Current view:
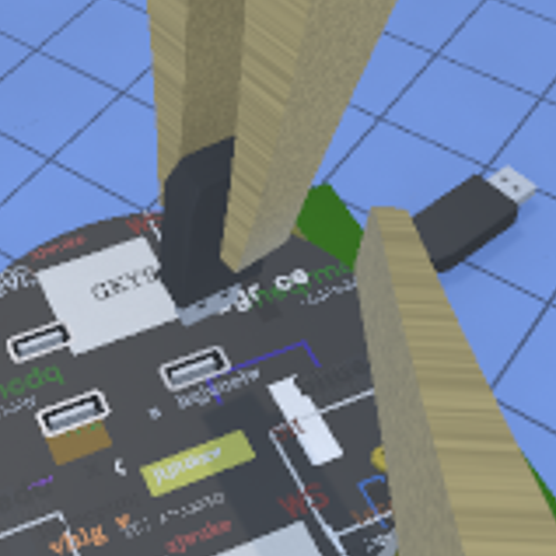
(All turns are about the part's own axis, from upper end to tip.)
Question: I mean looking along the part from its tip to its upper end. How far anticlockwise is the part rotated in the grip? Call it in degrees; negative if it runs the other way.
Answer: 12
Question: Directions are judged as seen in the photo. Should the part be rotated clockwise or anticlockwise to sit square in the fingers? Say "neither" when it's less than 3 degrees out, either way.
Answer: anticlockwise
